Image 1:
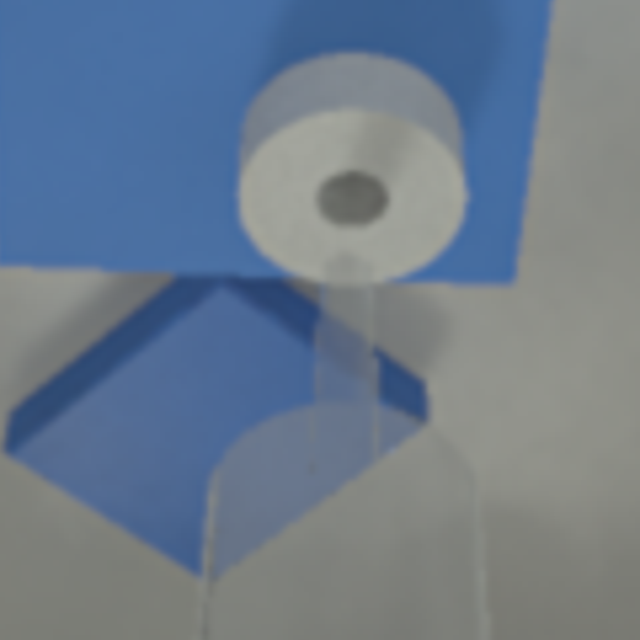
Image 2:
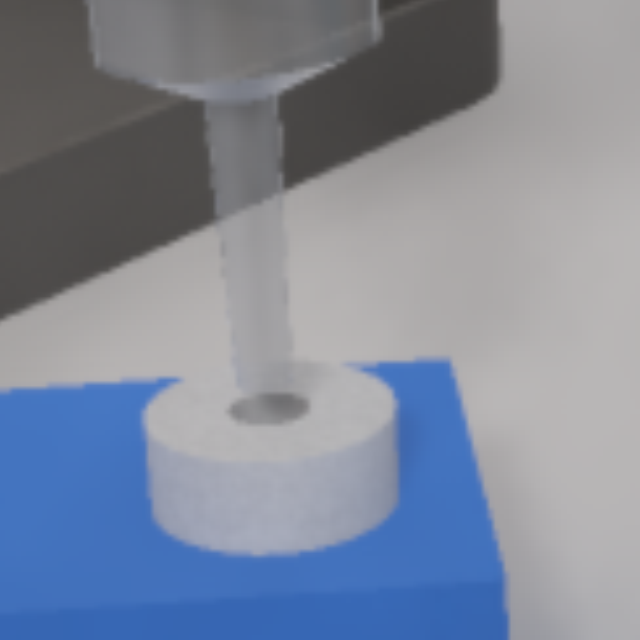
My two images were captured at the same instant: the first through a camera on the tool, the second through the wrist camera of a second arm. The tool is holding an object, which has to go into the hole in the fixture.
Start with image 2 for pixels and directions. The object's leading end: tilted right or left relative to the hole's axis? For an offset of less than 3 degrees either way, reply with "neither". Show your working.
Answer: Leading end at [264, 384]
20 mm back along its center line: [239, 88]
If it were straight, that would be at [246, 90]
The difference has a component of 6.0 px left
At about 15.89 px/mm, that's 6.0 / 15.89 = 0.4 mm
Its tail end leans asin(0.4 / 20) = 1° that way, so its leading end points right
So: neither
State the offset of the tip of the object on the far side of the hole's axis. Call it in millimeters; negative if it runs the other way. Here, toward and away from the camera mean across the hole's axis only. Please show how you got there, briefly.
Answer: Image 2: leading end at [264, 384], hole at [269, 408]
Image 1: leading end at [346, 273], hole at [352, 199]
Let g be the gap along the axis, d the offset away from image 2's camera, and s the offset to the right in image 2
s ≈ -0.2 mm
In image 2 it looks 1.6 mm out along the axis: 0.92 g + 0.4 d = 1.6
In image 1 it looks 5.4 mm out along the axis: 0.66 g - 0.75 d + 0.06 s = 5.4
Solving: g = 3.5 mm, d = -4.1 mm
So: -4.1
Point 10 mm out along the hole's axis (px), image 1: [353, 292]
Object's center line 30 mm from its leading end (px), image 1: [342, 594]
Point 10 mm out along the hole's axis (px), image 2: [260, 272]
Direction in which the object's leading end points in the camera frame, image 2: [0.10, 0.89, 0.44]
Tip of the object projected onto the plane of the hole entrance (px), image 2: [268, 433]
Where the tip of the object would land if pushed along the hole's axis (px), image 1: [346, 240]
